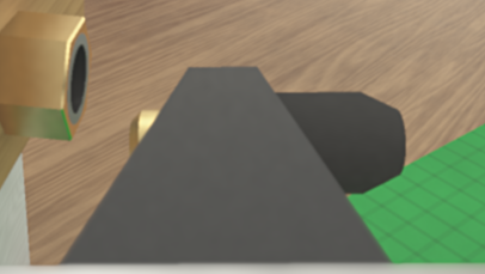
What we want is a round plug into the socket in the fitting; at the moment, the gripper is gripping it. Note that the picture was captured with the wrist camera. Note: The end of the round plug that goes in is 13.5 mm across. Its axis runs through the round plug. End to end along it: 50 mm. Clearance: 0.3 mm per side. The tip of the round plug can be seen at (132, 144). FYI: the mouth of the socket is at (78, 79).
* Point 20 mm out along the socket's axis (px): (177, 89)

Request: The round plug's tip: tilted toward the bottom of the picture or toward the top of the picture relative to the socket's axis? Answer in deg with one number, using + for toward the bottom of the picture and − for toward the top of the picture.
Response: 6.3
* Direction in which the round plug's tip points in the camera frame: [-1.00, 0.01, 0.02]
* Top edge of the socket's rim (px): (82, 44)

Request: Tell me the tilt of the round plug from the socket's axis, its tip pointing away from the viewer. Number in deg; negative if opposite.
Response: 0.8
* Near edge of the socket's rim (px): (70, 76)
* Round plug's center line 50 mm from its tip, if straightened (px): (394, 171)

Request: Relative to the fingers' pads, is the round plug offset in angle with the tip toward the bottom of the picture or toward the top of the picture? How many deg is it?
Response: 0.0 deg
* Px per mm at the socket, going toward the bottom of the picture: 5.0
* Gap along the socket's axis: 12.8 mm

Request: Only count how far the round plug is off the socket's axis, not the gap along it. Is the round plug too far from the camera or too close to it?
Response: Too close to the camera, by 5.9 mm.
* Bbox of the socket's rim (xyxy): [70, 44, 86, 113]
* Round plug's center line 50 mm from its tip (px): (396, 142)
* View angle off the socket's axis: 77.7 deg
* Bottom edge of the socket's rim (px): (75, 113)
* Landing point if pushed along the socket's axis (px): (65, 138)

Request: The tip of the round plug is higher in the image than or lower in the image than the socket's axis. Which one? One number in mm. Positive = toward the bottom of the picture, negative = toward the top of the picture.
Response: 11.7

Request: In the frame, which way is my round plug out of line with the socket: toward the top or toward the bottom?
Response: bottom
